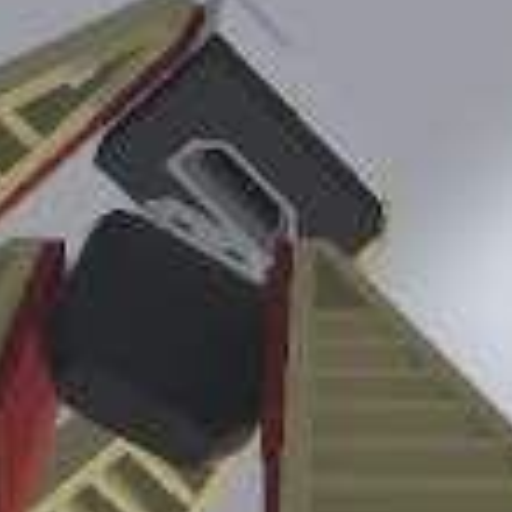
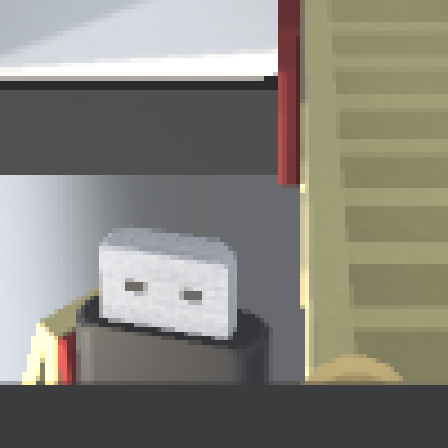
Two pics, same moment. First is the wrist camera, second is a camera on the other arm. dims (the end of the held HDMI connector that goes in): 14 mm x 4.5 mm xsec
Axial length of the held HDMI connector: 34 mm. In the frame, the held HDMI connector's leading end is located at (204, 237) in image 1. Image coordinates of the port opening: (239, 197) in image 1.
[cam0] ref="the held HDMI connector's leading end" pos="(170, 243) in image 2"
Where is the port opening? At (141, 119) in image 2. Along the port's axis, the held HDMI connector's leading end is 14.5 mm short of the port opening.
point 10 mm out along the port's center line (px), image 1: (235, 229)
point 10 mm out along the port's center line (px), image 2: (145, 198)
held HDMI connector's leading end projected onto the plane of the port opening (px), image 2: (165, 129)
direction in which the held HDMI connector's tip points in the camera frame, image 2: [0.00, -0.94, -0.34]
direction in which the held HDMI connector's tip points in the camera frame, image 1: [0.10, -0.44, 0.89]
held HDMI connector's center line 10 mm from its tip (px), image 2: (172, 326)
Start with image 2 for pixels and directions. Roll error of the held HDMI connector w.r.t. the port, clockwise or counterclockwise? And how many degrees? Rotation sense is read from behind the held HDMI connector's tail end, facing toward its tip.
16 degrees counterclockwise
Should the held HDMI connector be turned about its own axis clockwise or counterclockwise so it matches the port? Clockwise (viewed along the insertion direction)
clockwise
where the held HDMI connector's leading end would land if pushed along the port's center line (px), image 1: (212, 190)
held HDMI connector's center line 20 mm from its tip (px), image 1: (167, 334)
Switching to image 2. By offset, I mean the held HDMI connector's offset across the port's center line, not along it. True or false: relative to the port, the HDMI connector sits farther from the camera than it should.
False
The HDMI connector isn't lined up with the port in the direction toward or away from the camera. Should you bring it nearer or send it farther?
Farther
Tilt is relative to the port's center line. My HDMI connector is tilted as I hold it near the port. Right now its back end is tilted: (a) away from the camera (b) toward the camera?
b
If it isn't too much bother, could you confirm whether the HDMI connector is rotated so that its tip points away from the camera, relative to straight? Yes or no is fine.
Yes
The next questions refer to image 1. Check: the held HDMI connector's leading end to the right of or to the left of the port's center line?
left
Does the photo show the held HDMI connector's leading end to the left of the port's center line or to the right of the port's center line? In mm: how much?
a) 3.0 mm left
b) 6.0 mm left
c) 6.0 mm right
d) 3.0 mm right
a
